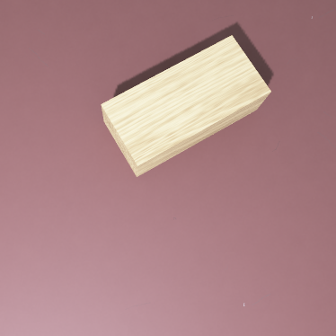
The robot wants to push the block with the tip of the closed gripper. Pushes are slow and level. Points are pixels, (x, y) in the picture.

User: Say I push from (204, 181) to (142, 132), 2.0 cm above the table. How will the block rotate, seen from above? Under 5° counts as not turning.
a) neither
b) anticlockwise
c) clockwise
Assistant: c
